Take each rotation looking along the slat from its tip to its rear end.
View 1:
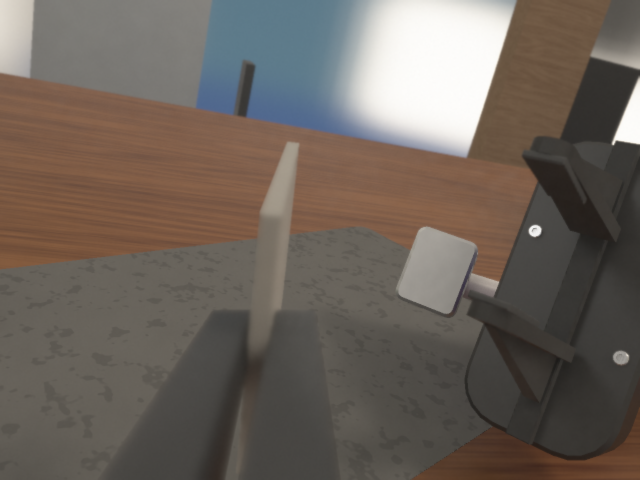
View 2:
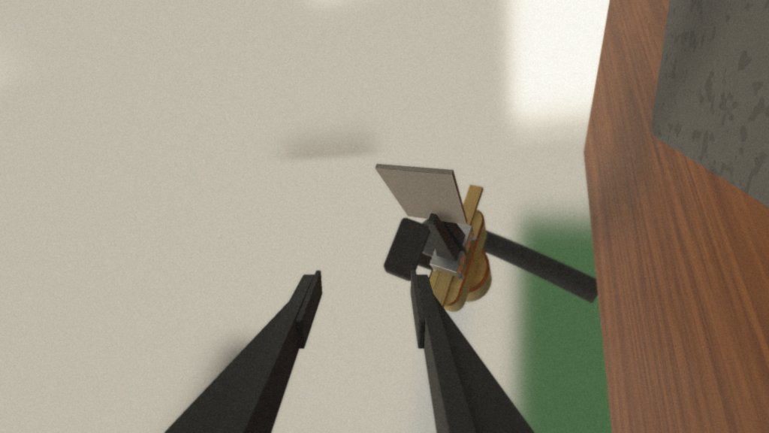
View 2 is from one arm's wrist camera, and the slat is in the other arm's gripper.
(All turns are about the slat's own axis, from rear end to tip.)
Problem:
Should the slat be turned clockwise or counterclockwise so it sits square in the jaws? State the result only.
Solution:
Clockwise
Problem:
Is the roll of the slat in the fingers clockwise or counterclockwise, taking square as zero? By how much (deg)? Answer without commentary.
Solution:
Counterclockwise, 7 degrees
